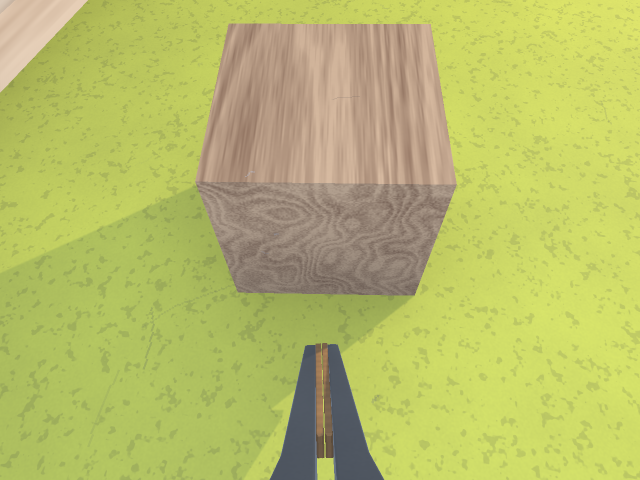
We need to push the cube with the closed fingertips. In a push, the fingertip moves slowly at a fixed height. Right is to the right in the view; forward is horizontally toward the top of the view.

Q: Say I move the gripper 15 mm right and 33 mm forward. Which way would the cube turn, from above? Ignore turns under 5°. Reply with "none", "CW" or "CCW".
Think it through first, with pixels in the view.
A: The push goes from (321, 351) to (371, 241).
In the view, it goes mostly up.
The center of mass is at (327, 168). Projected to the push's height, it's at (327, 202).
The push's line passes right of the center of mass.
Pushing up, right of the center of mass, turns it counterclockwise.
Answer: CCW

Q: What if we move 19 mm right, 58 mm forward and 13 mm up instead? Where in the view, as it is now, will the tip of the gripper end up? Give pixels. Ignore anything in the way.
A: (385, 147)

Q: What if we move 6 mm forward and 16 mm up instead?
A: (320, 305)

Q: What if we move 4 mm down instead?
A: (321, 356)
